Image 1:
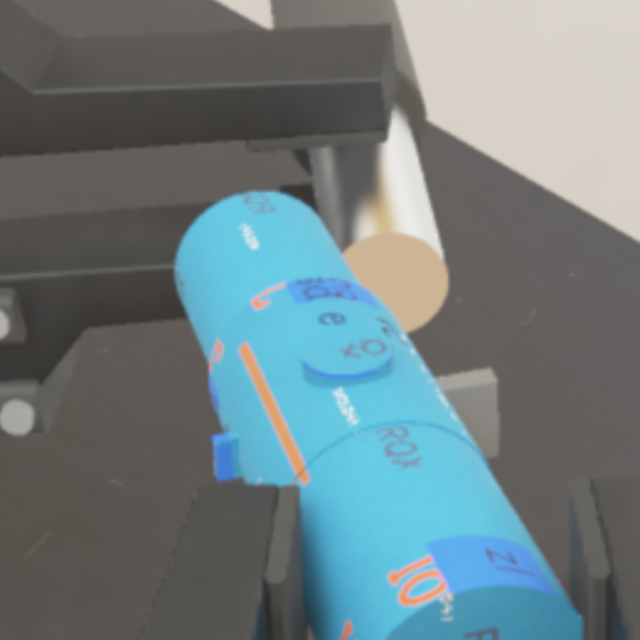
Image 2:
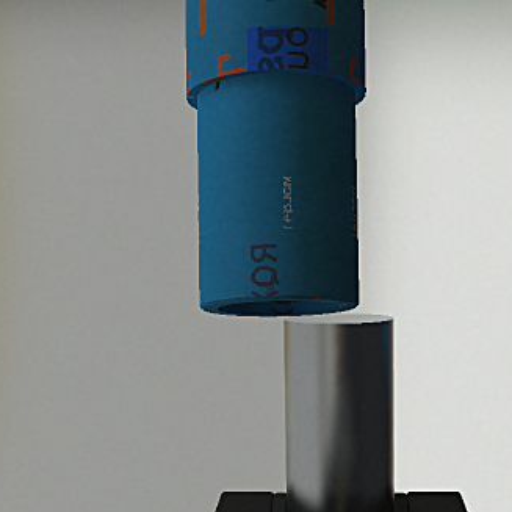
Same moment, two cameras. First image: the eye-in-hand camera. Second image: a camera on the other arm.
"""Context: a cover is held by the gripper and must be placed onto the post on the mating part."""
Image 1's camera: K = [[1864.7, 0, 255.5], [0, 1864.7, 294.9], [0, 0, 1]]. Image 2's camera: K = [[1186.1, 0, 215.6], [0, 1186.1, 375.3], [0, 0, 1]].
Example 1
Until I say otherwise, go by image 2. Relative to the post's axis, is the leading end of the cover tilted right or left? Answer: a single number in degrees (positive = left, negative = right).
0
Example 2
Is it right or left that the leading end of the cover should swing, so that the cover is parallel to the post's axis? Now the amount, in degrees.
0°
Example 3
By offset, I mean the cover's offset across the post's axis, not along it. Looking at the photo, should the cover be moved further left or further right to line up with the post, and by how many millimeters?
Further right, 7 mm
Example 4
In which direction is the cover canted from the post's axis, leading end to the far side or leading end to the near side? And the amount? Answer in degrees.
Near side, 11°
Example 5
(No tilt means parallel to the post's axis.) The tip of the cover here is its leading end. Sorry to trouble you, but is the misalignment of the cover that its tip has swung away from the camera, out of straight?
No
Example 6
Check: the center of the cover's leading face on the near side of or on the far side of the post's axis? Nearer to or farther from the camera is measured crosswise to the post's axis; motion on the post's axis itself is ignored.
Near side
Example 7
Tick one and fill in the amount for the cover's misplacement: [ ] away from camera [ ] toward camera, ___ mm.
Toward camera, 14 mm
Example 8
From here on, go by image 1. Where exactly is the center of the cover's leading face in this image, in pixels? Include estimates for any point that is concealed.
(253, 263)
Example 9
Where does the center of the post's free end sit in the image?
(388, 284)
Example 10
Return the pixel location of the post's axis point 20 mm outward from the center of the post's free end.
(408, 381)
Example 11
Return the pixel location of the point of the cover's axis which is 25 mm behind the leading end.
(312, 376)
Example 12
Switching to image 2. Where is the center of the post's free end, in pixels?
(338, 318)
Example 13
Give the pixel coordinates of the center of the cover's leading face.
(279, 308)
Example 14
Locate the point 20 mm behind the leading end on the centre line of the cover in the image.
(276, 126)
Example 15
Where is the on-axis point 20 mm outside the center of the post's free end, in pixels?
(337, 149)
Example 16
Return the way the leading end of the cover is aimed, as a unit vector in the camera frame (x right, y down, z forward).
[0.01, 1.00, -0.06]
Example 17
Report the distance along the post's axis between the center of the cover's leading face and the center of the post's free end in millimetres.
2 mm
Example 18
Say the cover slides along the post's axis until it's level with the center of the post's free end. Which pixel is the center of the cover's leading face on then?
(279, 331)
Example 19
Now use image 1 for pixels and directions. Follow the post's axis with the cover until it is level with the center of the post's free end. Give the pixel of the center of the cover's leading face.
(252, 253)
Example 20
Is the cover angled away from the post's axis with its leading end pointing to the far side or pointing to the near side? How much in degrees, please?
Far side, 1°
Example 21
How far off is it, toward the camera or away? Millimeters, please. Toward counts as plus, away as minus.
+6 mm
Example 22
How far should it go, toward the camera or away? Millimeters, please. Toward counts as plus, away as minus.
-6 mm
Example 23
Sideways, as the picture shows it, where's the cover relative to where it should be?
Too far left
